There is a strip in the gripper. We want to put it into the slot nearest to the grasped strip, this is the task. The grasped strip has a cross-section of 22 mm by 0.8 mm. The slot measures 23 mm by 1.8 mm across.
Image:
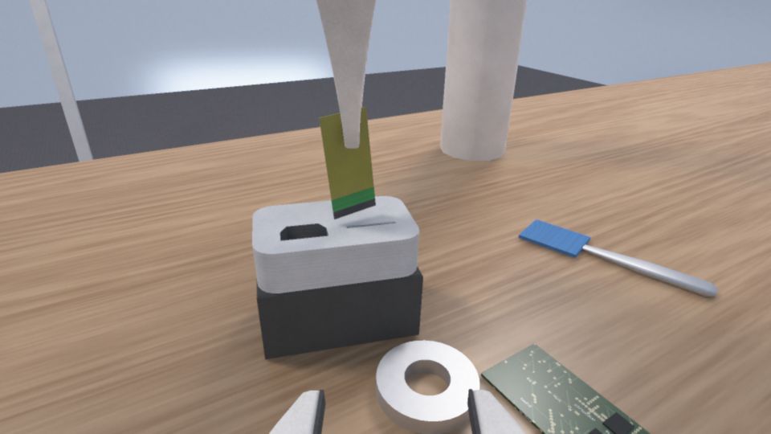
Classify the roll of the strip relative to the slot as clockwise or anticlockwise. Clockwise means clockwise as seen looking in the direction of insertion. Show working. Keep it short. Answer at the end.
Across its tip, its midline runs from (334, 219) to (375, 205)
Matched to the slot, that would run from (332, 216) to (377, 207)
So it's rolled about 17° anticlockwise
=> Anticlockwise
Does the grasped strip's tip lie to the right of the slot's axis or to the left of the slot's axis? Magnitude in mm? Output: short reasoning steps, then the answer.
Tip at (355, 212), slot at (371, 224)
Gap along the axis ≈ 4.0 mm
Pushed straight in, it lands at (355, 219)
Its miss has a component of 15.7 px to the left
Scale that way ≈ 2.12 px/mm
Offset = 15.7 / 2.12 = 7.4 mm
=> 7.4 mm left
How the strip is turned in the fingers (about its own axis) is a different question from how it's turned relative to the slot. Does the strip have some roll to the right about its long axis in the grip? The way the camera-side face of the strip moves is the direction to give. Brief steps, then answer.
Across its tip, its midline runs from (334, 219) to (375, 205)
Square in the fingers, that would run from (332, 213) to (378, 210)
So it's rolled about 30° to the right
=> Yes
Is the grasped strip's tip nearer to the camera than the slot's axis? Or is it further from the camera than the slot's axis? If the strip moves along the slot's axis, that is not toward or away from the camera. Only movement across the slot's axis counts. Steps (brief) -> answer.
Tip at (355, 212), slot at (371, 224)
Gap along the axis ≈ 4.0 mm
Pushed straight in, it lands at (355, 219)
Its miss has a component of 5.1 px further from the camera
Scale that way ≈ 1.02 px/mm
Offset = 5.1 / 1.02 = 5.0 mm
=> Further
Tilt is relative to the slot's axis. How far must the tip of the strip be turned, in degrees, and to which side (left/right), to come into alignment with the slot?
6 degrees, left
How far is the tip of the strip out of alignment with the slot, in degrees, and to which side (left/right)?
6 degrees, right
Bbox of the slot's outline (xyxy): [346, 221, 395, 228]
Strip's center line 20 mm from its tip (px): (350, 173)
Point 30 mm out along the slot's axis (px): (371, 164)
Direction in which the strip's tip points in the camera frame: [0.07, 0.87, 0.49]
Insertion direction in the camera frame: [-0.02, 0.88, 0.47]
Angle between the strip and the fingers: 6°
